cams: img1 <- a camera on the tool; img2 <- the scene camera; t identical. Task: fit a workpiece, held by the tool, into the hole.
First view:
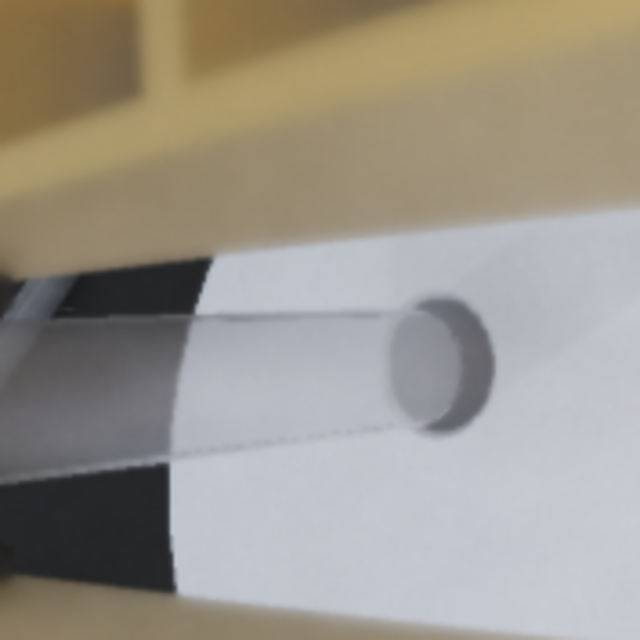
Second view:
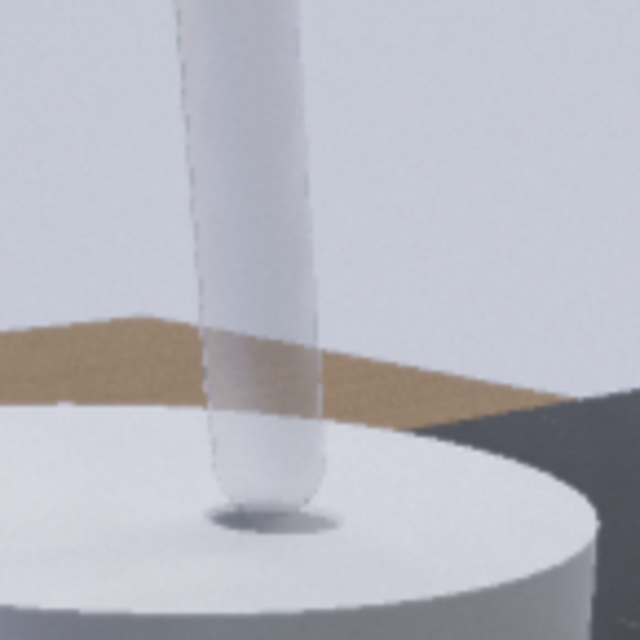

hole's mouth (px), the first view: (435, 365)
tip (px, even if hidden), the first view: (435, 366)
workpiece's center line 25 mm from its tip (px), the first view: (313, 376)
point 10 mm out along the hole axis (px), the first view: (384, 365)
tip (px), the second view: (273, 515)
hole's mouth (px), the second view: (274, 517)
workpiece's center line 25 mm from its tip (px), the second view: (257, 299)
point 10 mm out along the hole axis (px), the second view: (276, 433)
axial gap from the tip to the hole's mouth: 0.3 mm
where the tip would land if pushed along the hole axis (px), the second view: (273, 517)
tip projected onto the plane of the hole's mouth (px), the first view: (437, 366)

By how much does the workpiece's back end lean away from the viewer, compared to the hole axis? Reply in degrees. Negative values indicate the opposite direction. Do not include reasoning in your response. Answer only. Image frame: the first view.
-5

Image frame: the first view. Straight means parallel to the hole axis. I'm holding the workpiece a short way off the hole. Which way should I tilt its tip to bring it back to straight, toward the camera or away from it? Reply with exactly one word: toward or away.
toward

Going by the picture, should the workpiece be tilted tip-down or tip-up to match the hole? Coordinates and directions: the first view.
tip-down

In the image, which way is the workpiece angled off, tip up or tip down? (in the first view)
Tip up
